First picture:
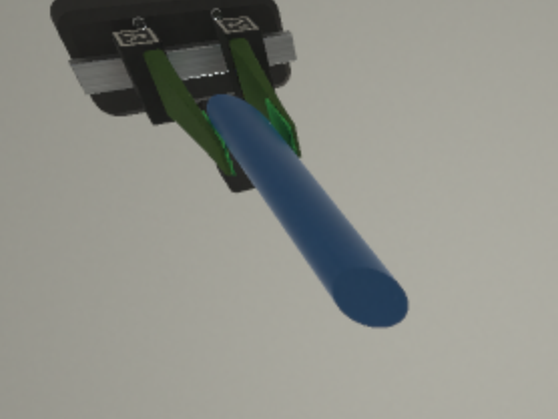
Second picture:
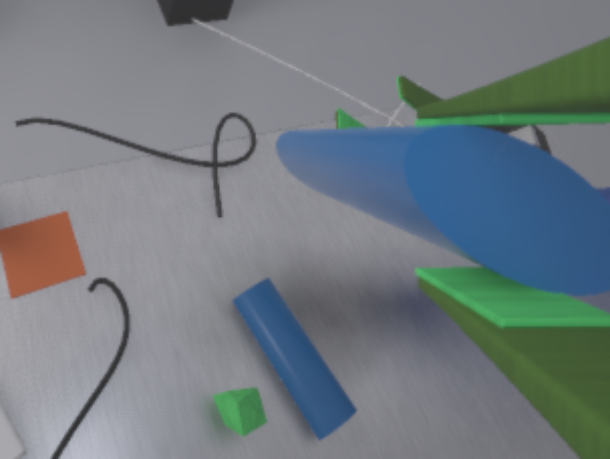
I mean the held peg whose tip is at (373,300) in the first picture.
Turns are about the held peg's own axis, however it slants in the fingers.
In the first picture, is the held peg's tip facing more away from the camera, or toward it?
Toward
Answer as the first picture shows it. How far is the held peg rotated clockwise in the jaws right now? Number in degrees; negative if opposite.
-31
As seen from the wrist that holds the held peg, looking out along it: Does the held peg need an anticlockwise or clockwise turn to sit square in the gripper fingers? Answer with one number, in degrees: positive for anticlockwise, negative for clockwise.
+31
